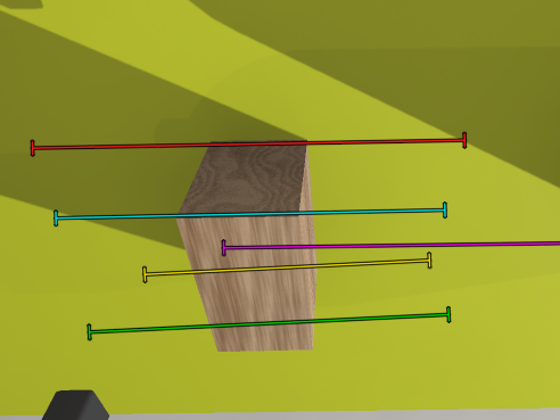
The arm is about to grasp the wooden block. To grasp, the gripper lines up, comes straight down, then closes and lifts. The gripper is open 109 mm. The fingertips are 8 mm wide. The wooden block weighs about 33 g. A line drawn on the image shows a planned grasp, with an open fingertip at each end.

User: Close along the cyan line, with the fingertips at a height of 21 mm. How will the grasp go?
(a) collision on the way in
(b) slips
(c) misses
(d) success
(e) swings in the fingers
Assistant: d
